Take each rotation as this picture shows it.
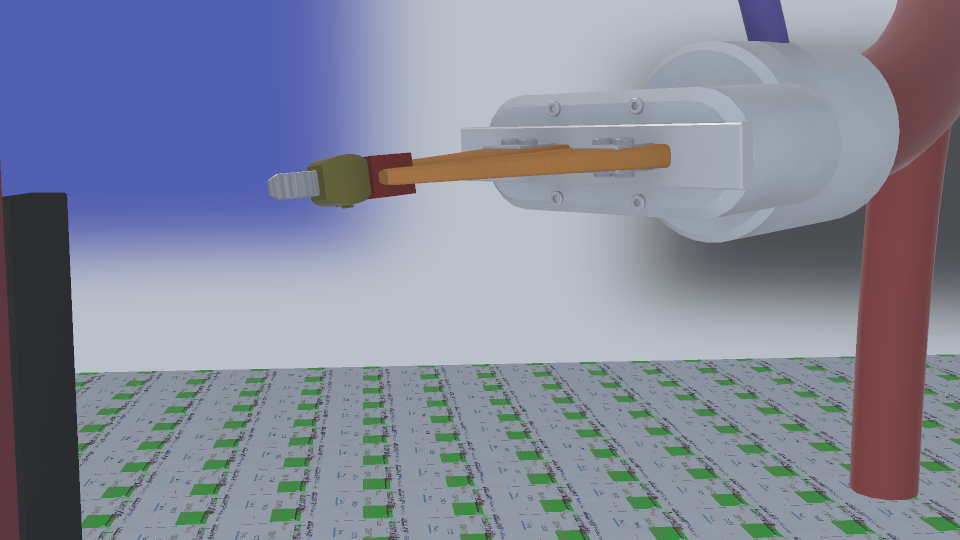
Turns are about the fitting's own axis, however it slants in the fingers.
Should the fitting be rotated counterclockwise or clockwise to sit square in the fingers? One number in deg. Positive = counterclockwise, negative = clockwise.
-7
